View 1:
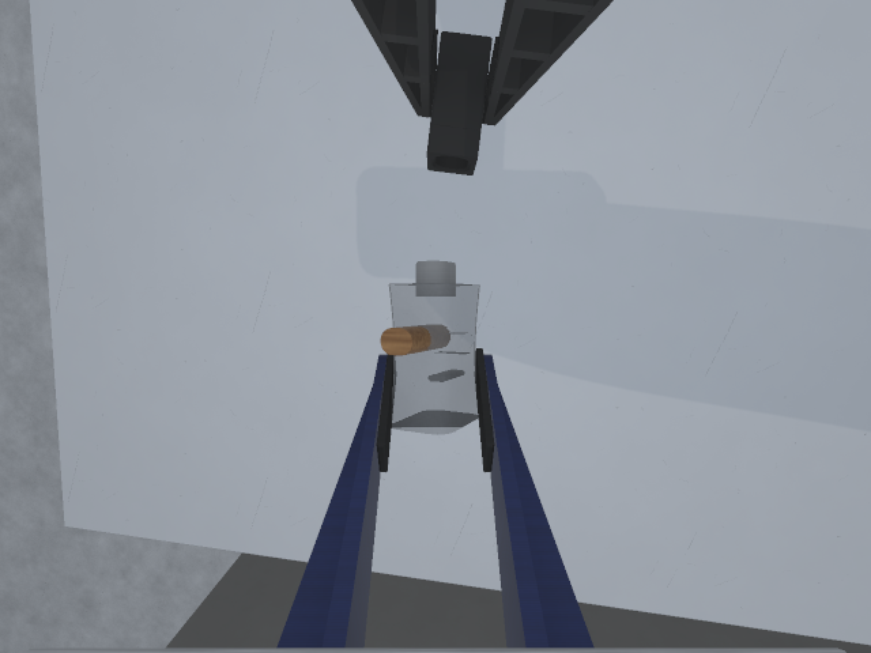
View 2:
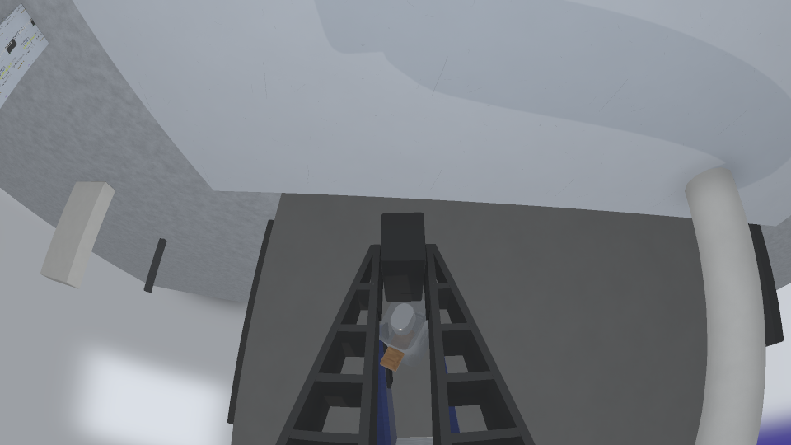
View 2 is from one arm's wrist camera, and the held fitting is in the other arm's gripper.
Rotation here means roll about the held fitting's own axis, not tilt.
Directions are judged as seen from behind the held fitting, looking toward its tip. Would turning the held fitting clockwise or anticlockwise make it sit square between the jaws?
Clockwise

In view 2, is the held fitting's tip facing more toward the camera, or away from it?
Toward

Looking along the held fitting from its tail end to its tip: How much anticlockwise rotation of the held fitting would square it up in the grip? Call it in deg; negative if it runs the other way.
-27
